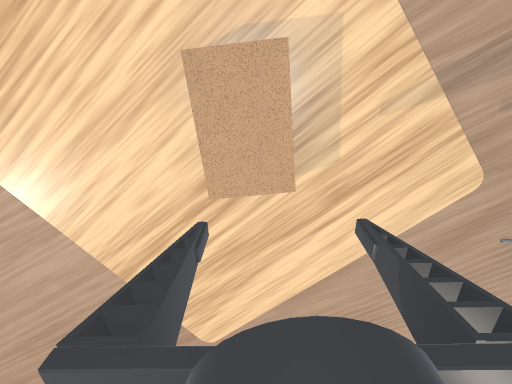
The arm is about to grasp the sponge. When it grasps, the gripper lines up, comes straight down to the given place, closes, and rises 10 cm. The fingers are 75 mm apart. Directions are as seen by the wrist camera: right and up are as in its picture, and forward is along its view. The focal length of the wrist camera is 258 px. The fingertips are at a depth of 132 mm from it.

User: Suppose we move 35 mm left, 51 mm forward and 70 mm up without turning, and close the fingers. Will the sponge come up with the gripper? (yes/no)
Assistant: no
